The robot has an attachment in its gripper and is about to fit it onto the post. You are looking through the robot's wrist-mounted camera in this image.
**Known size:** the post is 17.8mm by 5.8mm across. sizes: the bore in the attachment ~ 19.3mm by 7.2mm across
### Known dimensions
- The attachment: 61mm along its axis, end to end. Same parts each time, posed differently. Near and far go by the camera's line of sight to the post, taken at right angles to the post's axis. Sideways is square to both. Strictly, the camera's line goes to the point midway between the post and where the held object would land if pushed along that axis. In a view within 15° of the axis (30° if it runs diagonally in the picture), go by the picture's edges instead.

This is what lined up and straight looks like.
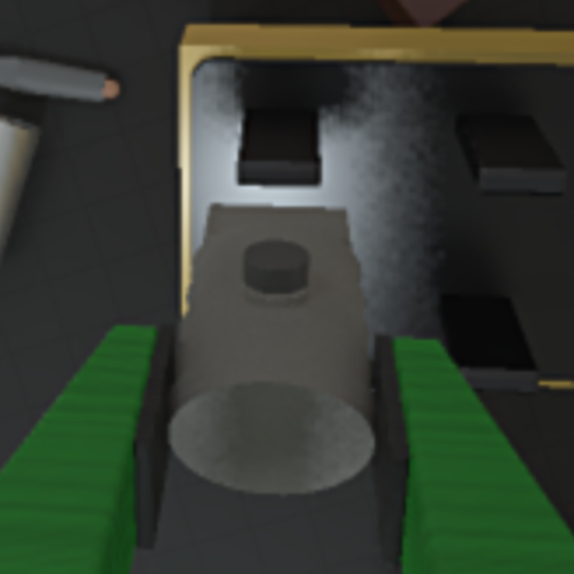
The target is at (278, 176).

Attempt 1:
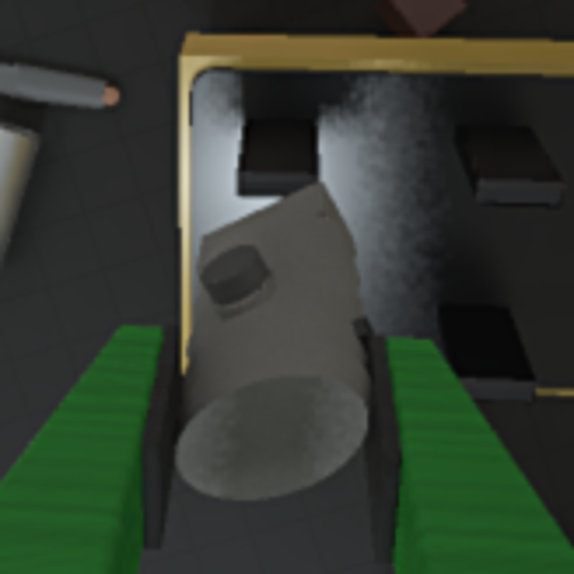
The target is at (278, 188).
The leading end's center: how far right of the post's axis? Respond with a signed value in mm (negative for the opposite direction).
0.0
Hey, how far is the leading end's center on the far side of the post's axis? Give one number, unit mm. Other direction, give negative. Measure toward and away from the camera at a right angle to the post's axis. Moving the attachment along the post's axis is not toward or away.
-2.7
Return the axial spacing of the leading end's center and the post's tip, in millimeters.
29.2 mm

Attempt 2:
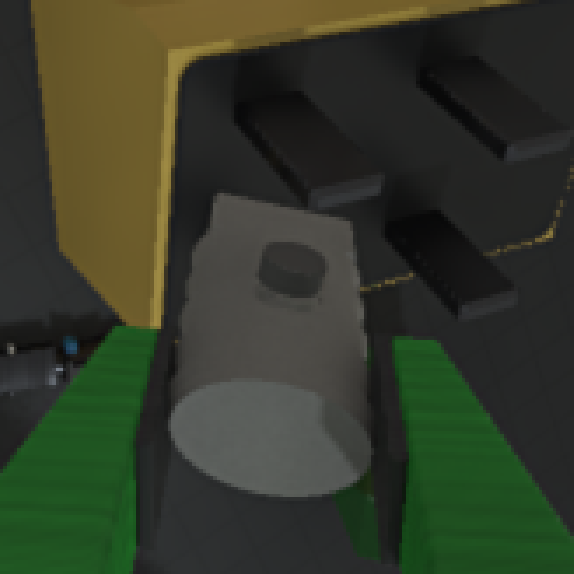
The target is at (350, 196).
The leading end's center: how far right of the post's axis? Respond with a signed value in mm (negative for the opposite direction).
-16.0
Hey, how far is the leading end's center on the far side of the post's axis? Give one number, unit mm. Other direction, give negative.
-20.3
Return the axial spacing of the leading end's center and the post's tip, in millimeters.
13.1 mm
